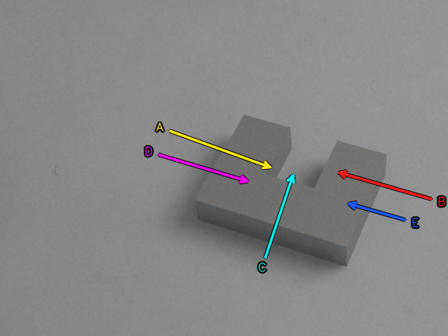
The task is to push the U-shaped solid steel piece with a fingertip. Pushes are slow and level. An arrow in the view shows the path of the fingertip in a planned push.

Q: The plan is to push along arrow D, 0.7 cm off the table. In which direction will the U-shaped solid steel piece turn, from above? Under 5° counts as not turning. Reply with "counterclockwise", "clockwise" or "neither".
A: neither
